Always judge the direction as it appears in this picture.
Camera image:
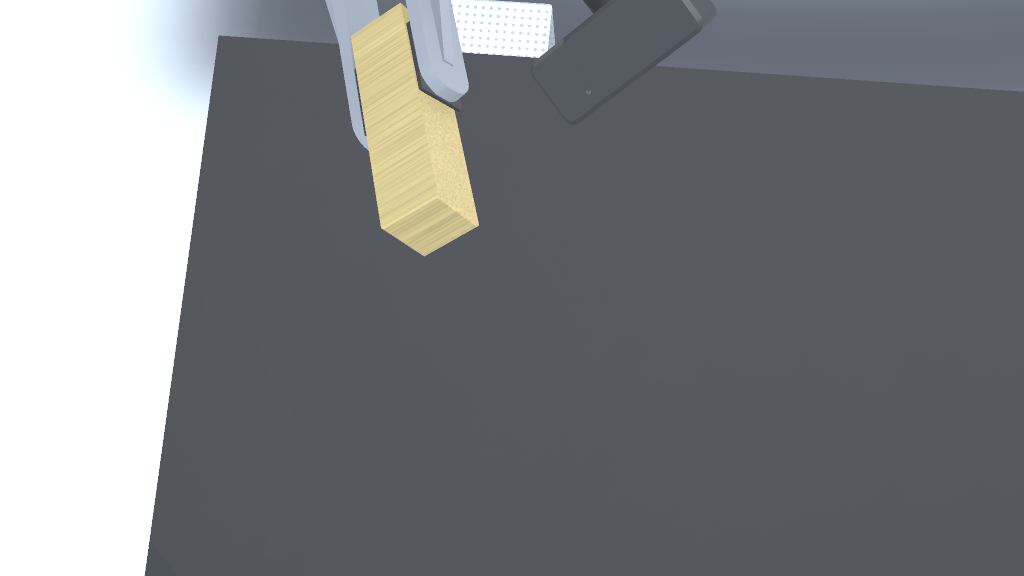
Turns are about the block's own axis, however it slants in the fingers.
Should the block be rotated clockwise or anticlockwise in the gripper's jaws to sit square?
anticlockwise
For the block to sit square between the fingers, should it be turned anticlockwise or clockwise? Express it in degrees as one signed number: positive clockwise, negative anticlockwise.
-9
